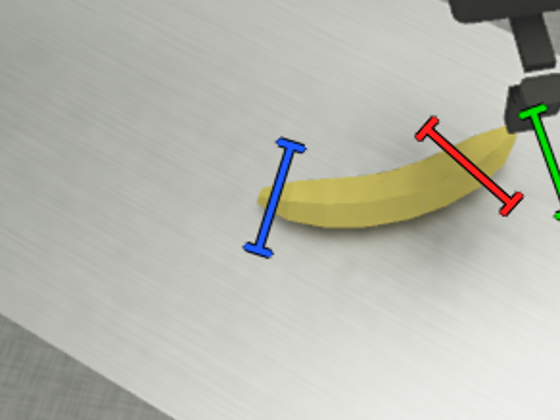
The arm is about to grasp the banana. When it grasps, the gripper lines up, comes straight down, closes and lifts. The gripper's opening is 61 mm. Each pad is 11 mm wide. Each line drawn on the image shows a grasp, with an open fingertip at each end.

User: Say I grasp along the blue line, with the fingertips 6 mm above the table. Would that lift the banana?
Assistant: Yes
